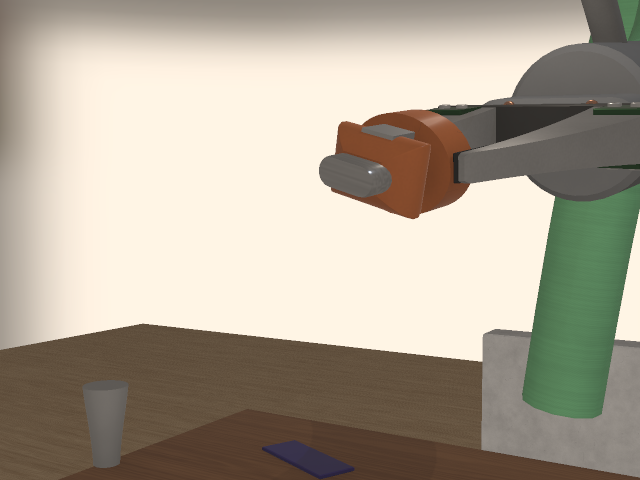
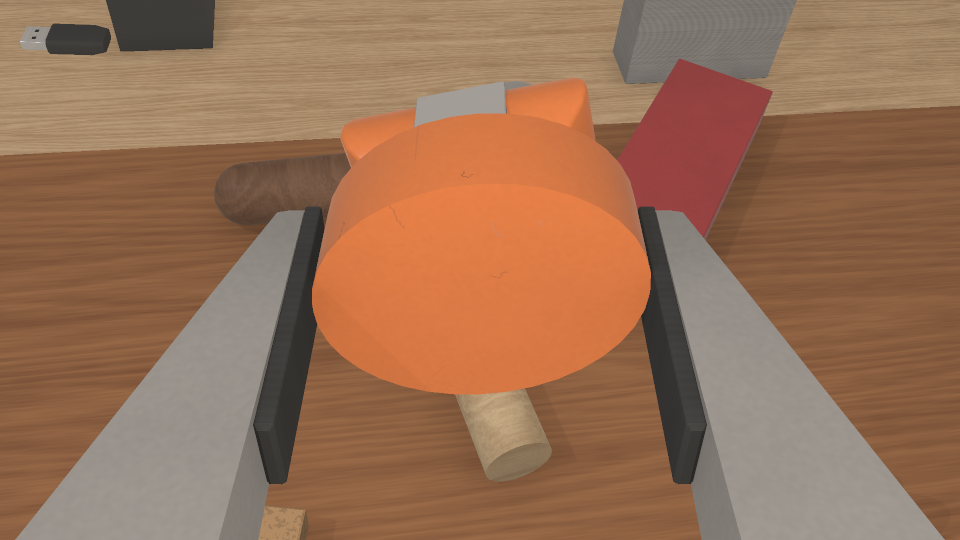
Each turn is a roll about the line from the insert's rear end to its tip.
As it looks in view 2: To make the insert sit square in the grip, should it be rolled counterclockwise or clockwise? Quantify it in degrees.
Clockwise, 12°

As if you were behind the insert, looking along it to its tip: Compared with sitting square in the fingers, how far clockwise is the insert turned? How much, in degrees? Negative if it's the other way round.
-12

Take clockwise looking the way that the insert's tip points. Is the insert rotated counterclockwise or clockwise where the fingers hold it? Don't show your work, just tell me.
Counterclockwise

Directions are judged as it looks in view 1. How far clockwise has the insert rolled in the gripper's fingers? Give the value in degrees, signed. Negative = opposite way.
12
